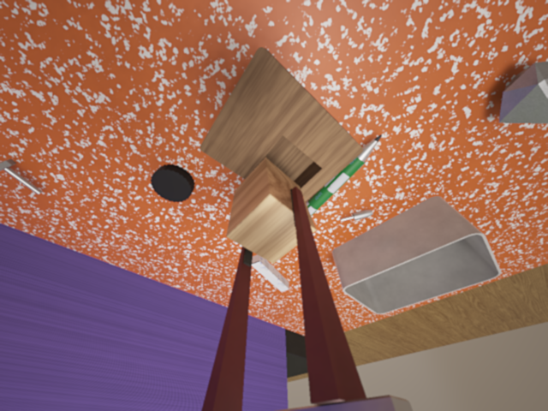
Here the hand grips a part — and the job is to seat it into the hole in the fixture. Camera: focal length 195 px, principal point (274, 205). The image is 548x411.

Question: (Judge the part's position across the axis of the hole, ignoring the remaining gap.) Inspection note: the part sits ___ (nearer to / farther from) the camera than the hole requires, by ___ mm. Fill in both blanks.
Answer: Farther from, 15.0 mm
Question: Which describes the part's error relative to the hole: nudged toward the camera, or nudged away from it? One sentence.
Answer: It's nudged away from the camera.
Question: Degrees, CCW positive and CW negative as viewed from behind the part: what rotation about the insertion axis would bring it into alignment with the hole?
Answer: 4.3°
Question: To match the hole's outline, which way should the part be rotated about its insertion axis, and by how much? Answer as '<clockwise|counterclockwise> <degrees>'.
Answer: counterclockwise 4.3
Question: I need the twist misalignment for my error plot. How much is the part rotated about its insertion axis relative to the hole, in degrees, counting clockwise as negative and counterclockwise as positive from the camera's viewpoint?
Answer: -4.3°
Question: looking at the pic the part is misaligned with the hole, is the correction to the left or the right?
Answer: to the right
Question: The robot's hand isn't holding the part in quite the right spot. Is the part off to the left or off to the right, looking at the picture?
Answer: It's off to the left.
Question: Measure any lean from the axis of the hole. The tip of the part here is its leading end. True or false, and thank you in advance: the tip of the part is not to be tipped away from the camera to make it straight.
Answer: True
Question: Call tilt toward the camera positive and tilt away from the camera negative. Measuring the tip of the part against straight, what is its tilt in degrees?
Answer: -5.0°
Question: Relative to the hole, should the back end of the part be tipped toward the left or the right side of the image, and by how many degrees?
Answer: Toward the left side, 4.4 degrees
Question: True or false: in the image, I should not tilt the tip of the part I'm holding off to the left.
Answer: True
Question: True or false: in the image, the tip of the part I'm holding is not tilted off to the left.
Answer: False
